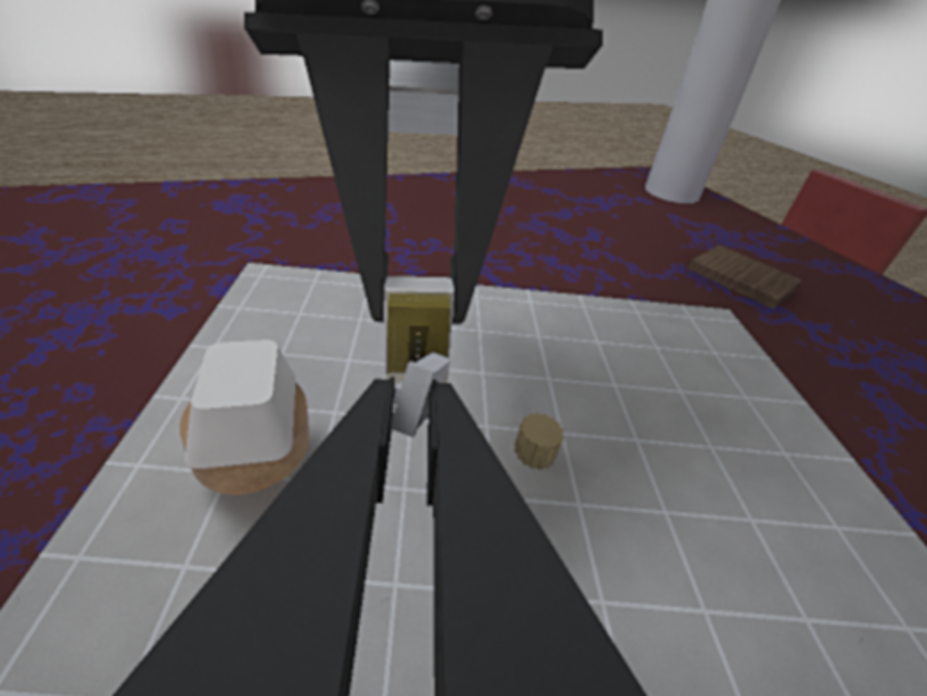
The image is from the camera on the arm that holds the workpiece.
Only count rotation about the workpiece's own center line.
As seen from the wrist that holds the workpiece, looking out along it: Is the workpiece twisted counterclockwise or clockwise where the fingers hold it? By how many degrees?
Clockwise, 13 degrees
